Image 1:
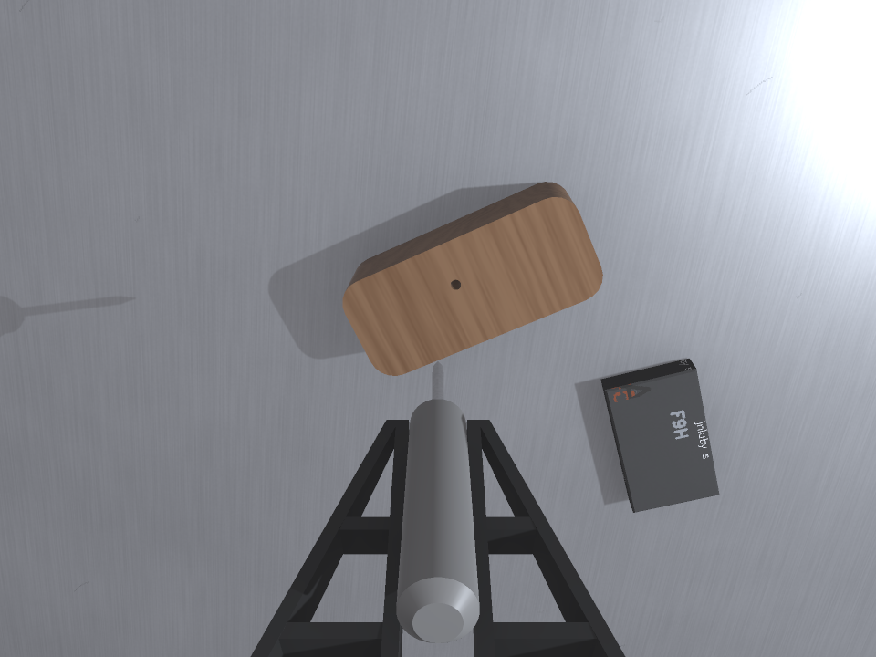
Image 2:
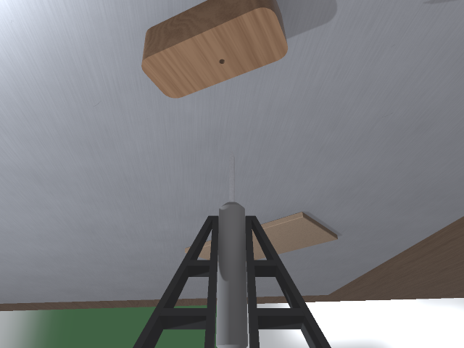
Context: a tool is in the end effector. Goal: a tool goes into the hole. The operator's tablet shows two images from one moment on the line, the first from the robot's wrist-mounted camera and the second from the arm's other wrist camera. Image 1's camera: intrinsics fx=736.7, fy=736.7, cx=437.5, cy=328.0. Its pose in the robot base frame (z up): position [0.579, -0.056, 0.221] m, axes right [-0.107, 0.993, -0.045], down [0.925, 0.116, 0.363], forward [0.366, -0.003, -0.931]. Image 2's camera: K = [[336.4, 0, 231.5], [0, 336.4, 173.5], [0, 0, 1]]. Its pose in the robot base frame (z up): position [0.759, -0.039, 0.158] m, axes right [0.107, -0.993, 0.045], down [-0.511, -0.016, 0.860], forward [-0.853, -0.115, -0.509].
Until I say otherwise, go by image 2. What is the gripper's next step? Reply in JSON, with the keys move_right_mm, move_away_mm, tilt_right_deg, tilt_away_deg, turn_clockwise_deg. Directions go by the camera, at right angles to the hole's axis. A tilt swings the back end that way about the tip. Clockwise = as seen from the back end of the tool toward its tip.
{"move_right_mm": -2.5, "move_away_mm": -0.4, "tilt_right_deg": 3, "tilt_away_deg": 0, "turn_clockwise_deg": 0}
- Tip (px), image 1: [438, 362]
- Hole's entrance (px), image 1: [455, 284]
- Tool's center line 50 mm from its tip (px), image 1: [438, 497]
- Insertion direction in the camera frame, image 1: [0.04, -0.36, 0.93]
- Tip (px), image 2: [231, 150]
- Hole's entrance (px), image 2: [222, 61]
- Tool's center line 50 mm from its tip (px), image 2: [231, 269]
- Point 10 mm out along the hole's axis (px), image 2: [222, 75]
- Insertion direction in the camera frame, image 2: [-0.04, -0.86, 0.51]
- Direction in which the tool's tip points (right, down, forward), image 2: [0.00, -0.86, 0.51]
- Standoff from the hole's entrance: 54 mm
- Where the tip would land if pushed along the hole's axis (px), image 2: [227, 61]
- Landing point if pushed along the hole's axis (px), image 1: [446, 283]
